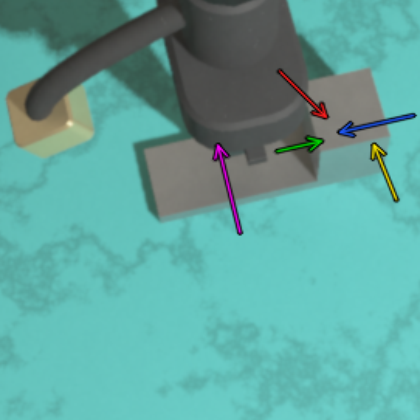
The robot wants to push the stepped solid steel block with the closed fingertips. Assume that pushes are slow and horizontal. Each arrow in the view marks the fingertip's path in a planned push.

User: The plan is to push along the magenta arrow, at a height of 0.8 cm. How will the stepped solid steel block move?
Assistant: It slides, and turns clockwise by about 30° (seen from above).
